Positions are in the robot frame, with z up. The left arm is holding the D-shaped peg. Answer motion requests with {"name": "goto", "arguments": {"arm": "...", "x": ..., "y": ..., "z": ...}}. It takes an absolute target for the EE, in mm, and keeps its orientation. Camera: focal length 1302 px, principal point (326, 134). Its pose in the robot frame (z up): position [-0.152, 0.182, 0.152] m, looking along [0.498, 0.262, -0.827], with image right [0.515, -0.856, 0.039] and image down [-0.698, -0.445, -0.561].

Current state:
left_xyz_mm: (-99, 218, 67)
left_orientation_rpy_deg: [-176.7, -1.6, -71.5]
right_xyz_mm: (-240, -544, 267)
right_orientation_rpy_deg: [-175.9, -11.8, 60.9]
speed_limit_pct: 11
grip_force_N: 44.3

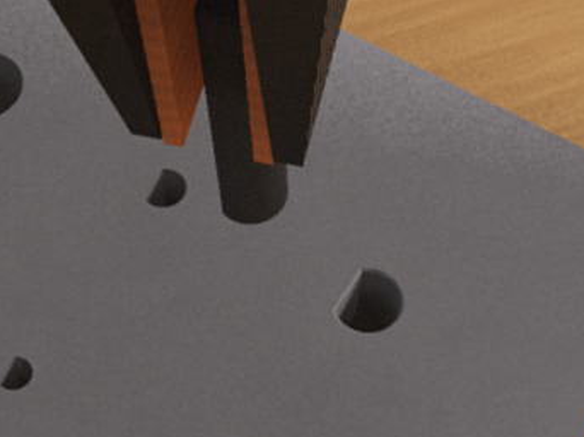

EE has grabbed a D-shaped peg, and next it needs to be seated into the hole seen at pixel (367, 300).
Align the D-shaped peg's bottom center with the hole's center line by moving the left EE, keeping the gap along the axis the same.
{"name": "goto", "arguments": {"arm": "left", "x": -88, "y": 209, "z": 67}}
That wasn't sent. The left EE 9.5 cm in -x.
{"name": "goto", "arguments": {"arm": "left", "x": -194, "y": 218, "z": 67}}
